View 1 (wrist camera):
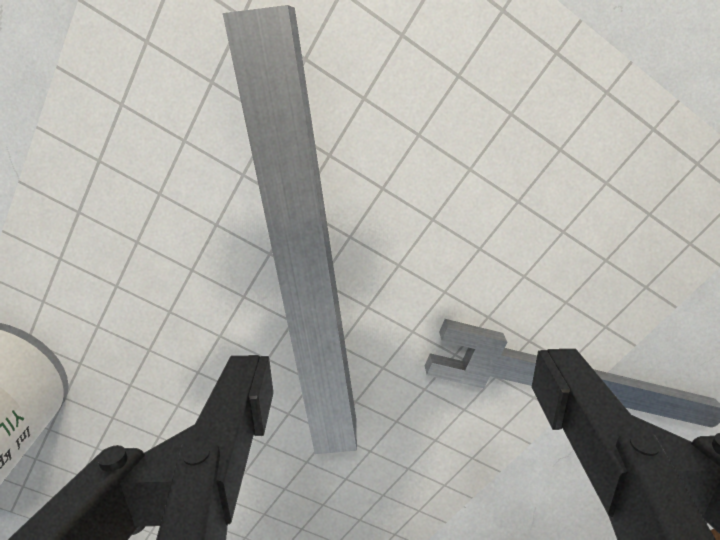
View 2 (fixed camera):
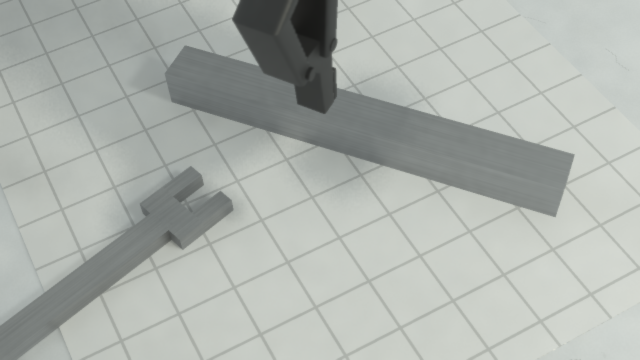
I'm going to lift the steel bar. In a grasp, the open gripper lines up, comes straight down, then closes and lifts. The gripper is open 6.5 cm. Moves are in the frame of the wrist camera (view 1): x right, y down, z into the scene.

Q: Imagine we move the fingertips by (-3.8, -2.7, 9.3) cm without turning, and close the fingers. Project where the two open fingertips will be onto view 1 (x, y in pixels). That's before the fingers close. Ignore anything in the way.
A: (224, 267) and (371, 264)

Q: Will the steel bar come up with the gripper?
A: Yes.
